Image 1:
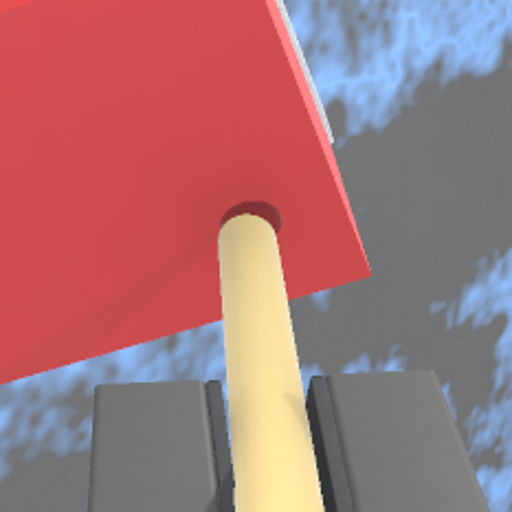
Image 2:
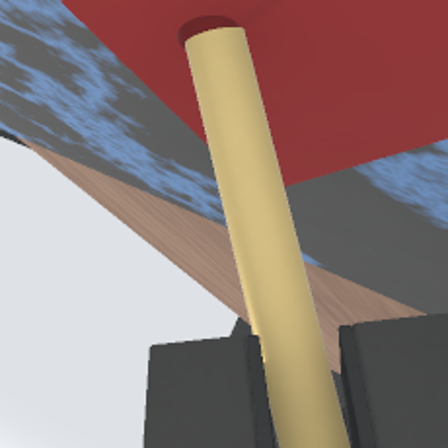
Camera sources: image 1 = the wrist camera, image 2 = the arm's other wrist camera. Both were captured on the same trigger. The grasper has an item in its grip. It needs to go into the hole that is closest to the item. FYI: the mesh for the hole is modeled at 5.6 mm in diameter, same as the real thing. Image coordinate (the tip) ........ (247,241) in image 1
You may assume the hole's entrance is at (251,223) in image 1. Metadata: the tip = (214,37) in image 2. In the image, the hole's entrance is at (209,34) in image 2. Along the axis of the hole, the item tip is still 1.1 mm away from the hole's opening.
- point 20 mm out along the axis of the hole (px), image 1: (292,416)
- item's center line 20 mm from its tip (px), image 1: (261,360)
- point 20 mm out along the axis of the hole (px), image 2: (236,255)
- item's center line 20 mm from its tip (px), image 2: (273,279)
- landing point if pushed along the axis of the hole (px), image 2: (213,26)
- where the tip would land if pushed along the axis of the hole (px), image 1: (245,232)
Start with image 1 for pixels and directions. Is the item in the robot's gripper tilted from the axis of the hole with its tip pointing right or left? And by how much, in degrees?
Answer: 2° right
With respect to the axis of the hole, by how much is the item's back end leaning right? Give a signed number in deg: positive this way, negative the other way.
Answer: -2
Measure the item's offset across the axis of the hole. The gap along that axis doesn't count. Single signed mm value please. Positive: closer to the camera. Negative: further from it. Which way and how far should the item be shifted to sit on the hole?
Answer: 0.9
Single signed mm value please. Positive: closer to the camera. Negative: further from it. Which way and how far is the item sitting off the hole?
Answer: -0.9
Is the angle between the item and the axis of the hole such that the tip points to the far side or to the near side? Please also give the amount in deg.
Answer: 21° to the far side
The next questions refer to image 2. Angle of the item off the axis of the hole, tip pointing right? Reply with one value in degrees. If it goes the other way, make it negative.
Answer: -6
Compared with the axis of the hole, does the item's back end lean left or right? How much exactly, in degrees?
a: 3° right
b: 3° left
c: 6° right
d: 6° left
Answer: c
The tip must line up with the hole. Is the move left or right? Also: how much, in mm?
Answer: 0.4 mm left
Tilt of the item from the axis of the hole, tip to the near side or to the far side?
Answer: near side
